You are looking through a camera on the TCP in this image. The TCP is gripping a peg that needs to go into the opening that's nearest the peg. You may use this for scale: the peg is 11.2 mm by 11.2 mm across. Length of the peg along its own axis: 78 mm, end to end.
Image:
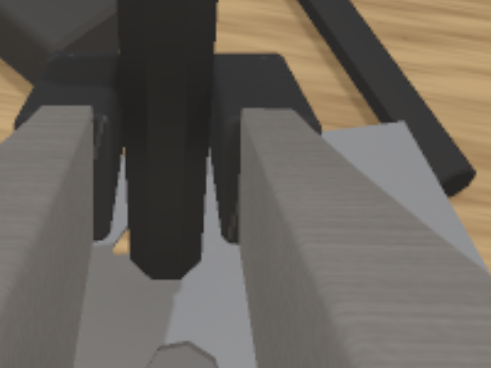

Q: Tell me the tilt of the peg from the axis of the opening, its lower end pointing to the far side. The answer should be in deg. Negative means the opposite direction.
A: 5.7

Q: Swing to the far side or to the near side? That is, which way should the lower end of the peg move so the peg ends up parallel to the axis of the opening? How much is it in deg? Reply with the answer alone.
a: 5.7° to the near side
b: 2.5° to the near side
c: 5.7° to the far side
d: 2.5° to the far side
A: a

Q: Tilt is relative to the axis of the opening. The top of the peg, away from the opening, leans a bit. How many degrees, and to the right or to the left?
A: 7.8° to the left

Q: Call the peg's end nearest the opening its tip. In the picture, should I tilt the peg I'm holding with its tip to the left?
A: Yes

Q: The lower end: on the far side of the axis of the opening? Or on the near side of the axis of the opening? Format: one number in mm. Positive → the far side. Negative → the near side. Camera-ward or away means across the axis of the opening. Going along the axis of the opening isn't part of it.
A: -2.6

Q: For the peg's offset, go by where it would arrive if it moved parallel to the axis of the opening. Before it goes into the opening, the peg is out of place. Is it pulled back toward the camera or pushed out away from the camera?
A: Pulled back
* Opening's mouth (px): x=148, y=253
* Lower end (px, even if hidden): x=165, y=247
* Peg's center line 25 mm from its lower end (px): x=166, y=161
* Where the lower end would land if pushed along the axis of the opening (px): x=158, y=271
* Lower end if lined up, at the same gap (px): x=155, y=229
